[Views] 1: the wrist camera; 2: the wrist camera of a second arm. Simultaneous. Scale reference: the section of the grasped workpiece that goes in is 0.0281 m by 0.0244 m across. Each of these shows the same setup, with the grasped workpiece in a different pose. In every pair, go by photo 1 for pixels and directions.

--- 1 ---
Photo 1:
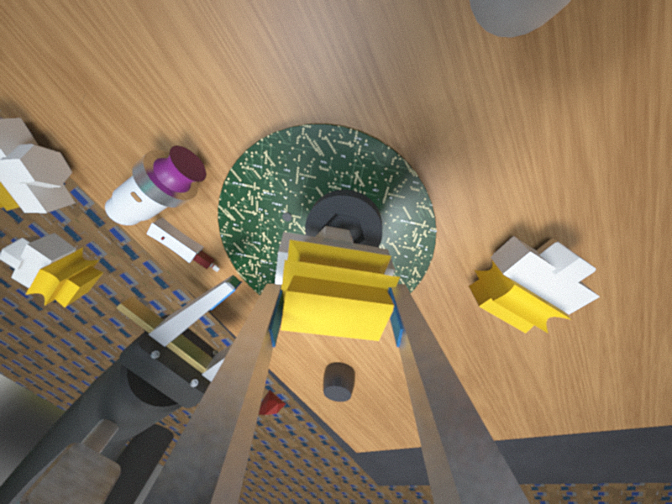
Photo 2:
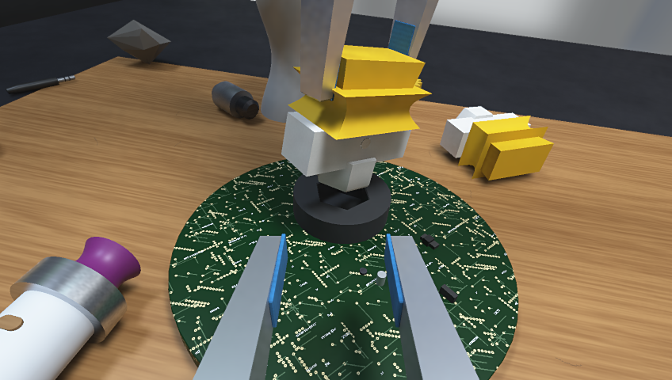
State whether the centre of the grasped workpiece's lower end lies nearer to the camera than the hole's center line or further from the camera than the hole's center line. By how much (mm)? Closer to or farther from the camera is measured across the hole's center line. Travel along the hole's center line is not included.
2.8 mm further
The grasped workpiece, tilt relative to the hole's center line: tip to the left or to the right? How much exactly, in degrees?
9° left
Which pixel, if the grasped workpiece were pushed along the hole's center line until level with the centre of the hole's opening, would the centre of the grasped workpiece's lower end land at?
[335, 235]

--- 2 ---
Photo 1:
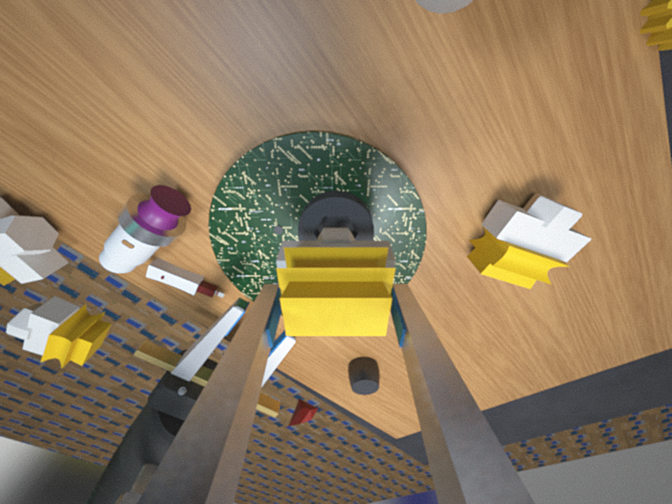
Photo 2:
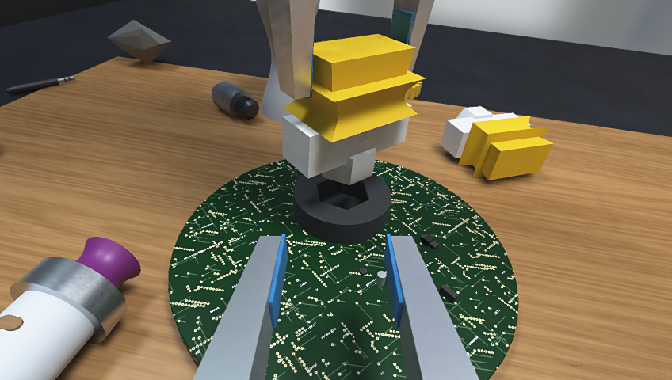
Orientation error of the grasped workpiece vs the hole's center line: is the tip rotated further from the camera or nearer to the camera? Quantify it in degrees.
0°
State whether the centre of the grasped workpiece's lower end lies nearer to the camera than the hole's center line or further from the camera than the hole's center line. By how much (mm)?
0.0 mm
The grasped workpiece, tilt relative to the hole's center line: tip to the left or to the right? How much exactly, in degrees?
0°
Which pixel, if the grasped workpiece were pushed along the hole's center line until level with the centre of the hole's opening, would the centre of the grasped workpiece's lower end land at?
[336, 234]

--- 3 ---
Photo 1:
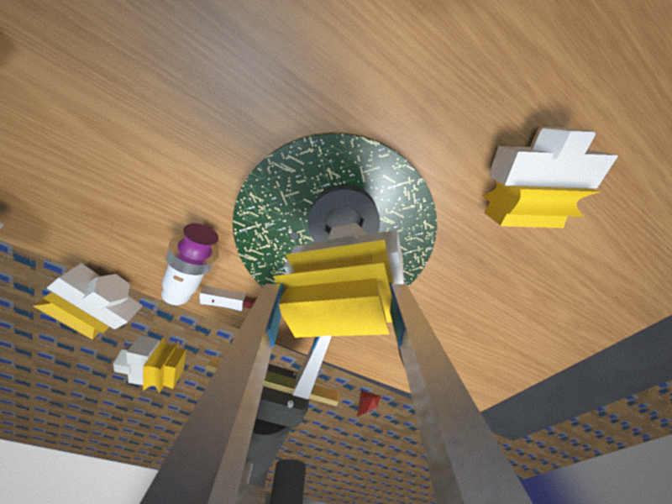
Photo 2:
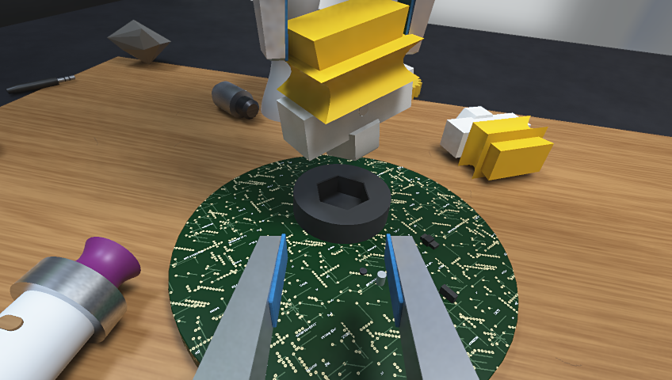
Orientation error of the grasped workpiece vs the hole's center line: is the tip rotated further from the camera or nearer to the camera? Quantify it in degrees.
3° nearer
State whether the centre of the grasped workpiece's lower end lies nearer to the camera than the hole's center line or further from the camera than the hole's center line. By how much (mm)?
2.2 mm nearer
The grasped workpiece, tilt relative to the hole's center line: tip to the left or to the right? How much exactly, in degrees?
10° right
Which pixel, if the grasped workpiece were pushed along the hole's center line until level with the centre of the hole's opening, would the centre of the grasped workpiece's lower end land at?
[347, 221]

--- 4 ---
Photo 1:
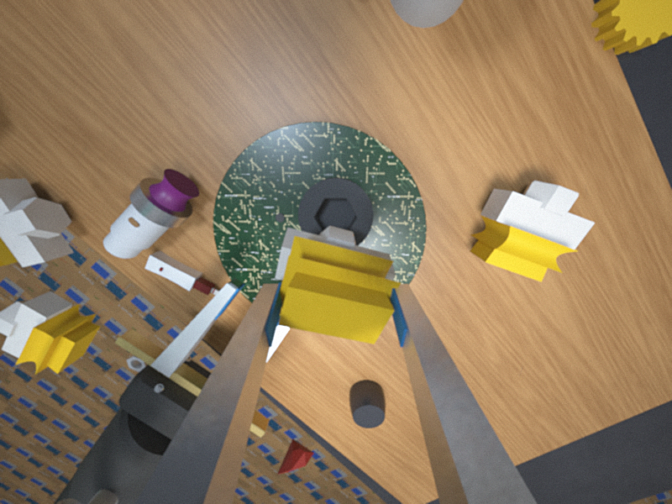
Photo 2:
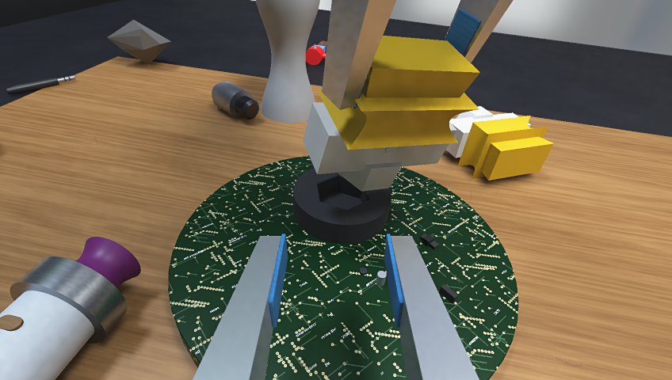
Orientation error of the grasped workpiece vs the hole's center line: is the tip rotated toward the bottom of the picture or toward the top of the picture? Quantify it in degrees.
13° up
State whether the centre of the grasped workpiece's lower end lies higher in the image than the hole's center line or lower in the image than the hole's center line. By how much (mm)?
12.9 mm lower
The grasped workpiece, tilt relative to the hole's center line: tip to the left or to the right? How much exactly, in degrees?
2° left
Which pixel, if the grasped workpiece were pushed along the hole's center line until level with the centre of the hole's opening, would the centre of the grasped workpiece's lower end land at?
[336, 236]

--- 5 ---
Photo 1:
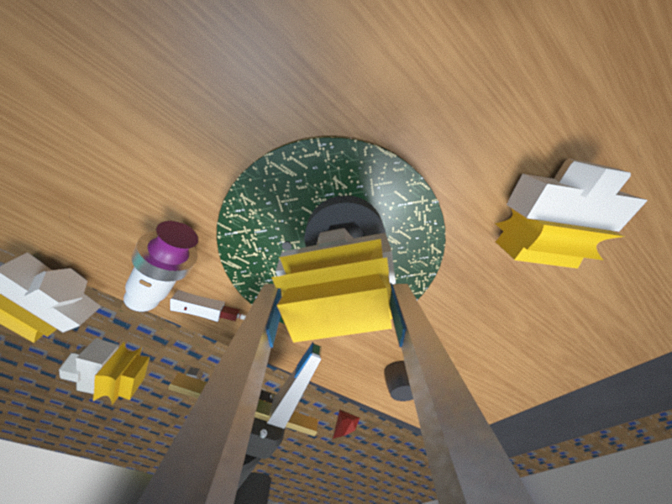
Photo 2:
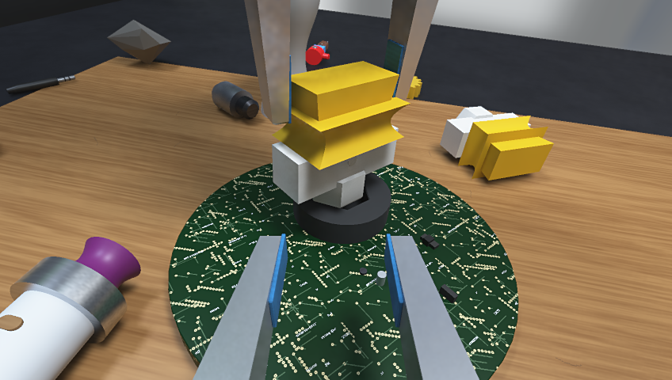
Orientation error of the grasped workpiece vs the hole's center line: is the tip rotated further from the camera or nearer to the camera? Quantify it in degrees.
2° further
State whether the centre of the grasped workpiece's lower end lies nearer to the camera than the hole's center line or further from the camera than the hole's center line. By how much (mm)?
2.0 mm further
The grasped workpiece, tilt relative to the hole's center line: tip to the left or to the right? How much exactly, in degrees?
0°
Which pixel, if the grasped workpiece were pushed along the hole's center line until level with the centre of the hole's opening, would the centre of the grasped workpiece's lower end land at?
[336, 244]
